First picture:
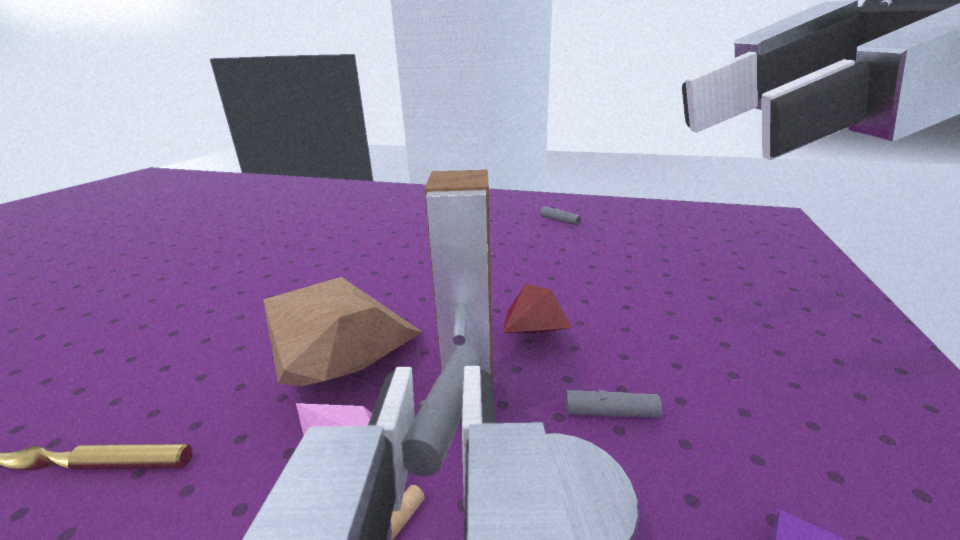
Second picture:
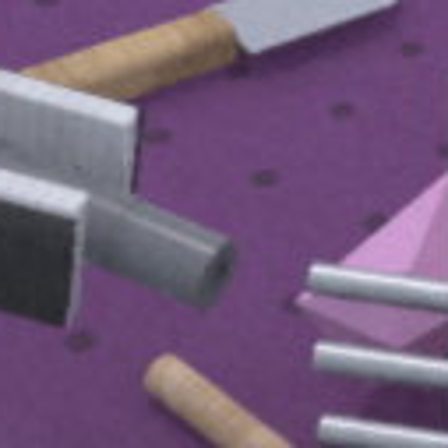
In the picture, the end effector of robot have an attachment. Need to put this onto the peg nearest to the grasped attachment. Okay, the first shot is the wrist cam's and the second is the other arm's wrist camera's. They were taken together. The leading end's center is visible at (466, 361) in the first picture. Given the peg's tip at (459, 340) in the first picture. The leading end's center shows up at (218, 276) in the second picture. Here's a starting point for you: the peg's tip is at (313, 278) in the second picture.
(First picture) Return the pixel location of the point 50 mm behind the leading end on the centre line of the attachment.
(419, 457)
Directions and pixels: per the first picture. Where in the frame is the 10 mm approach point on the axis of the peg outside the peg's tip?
(458, 355)
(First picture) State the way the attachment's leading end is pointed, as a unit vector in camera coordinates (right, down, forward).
[0.23, -0.35, 0.91]
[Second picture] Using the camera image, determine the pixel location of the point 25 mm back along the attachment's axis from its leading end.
(88, 220)
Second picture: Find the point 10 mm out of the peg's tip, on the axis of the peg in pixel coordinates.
(254, 269)
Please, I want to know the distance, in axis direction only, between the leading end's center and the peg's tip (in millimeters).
14.8 mm
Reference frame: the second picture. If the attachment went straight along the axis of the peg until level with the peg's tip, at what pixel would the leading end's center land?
(306, 289)
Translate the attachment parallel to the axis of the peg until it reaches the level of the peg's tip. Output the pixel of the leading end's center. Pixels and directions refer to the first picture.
(467, 338)
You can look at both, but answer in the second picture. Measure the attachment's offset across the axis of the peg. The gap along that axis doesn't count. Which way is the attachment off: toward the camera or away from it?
Toward the camera, 3.1 mm.
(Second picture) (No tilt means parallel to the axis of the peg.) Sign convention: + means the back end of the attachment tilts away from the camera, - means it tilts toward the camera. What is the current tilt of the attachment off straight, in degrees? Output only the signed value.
+6
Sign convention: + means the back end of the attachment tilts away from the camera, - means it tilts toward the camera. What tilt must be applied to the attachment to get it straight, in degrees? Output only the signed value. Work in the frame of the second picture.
-6
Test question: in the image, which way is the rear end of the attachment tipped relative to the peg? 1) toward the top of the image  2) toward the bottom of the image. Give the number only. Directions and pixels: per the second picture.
1
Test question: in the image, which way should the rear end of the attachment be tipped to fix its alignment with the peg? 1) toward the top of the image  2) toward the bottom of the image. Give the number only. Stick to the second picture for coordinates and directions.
2
